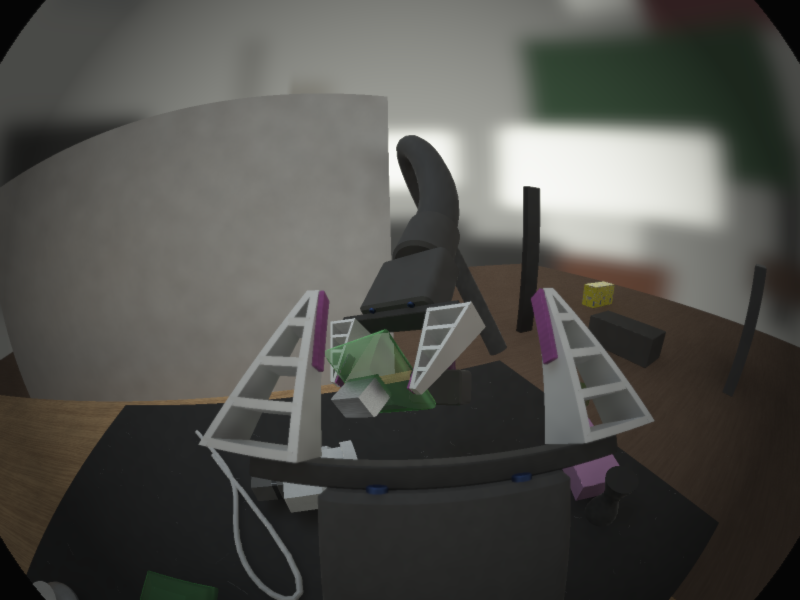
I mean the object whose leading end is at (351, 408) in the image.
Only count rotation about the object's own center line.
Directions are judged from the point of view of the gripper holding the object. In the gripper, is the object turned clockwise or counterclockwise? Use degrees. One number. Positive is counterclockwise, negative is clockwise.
-11.0
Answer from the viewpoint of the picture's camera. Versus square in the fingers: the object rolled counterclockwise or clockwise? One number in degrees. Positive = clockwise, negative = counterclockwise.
-11.0
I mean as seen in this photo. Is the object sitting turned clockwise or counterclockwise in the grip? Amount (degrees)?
11.0 deg counterclockwise
